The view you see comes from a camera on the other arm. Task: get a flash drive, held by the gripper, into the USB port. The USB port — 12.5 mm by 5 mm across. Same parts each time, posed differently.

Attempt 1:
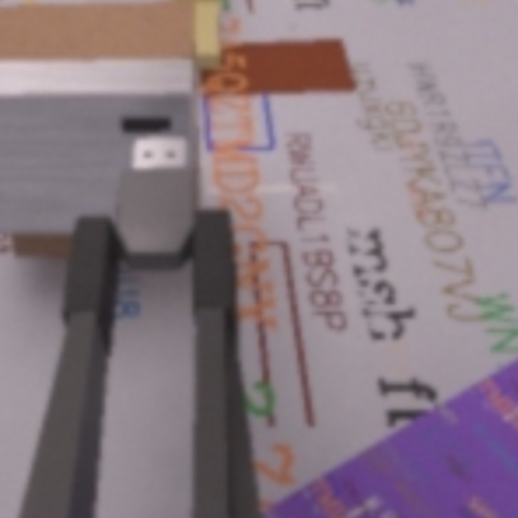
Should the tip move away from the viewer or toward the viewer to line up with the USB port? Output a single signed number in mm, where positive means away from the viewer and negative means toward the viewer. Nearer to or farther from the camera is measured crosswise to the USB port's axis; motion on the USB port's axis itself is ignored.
+2.0

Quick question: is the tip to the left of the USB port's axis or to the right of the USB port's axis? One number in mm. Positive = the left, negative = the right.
-4.0

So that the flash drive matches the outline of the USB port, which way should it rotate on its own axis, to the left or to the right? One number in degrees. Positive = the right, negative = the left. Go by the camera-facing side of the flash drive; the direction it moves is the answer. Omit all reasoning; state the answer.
+2

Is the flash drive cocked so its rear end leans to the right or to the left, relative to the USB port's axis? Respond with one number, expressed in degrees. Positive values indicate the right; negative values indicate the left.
0

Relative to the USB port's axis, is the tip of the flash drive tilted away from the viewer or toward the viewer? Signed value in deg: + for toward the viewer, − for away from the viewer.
0
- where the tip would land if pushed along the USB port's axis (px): [162, 119]

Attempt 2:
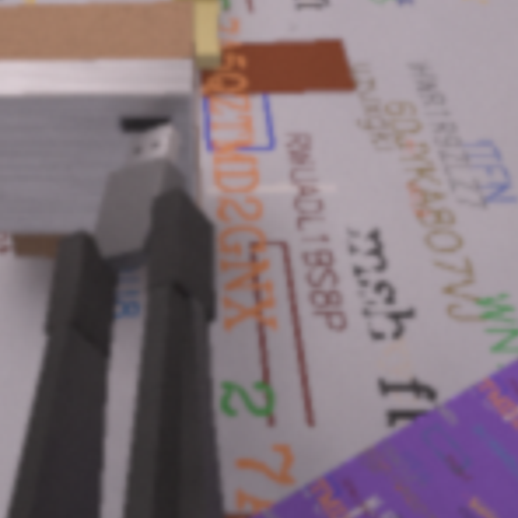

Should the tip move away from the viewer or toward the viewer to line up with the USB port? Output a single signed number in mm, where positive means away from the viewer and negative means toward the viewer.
+0.8

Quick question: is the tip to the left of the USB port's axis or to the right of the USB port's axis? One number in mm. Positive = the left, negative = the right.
-2.5

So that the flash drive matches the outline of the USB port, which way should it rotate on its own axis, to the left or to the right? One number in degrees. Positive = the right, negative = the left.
+31

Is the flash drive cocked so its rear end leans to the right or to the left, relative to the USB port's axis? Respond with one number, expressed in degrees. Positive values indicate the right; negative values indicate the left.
-7

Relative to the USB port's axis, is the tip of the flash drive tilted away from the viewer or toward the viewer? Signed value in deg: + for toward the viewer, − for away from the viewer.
+9
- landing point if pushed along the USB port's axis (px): [156, 122]
